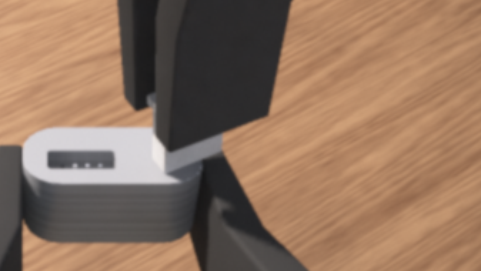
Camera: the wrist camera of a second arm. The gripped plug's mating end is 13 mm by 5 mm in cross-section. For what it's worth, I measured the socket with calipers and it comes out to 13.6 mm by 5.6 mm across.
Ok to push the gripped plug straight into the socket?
Not yet. Tilt the gripped plug's tail end 5° right and 7° to the far side, pivoting on its leading end. Roll it 22° clockwise, as seen from its tail end. Move the gripped plug 20 mm left and 4 mm to the near side. Then push it straight in.
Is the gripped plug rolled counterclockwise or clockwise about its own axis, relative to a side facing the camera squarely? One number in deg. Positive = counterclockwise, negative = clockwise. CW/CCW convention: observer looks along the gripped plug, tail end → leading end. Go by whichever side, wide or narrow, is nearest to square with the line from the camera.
33
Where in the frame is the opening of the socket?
(81, 159)
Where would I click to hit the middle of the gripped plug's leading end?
(187, 155)
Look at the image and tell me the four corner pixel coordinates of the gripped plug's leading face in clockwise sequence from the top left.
(151, 158), (208, 136), (222, 151), (164, 174)
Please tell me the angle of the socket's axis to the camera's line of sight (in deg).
50
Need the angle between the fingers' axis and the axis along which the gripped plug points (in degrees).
0
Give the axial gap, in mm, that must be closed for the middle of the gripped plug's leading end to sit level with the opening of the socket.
1 mm
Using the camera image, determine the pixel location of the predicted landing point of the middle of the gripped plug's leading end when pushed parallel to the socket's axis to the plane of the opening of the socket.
(186, 159)
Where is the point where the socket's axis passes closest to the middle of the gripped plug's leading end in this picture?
(81, 155)
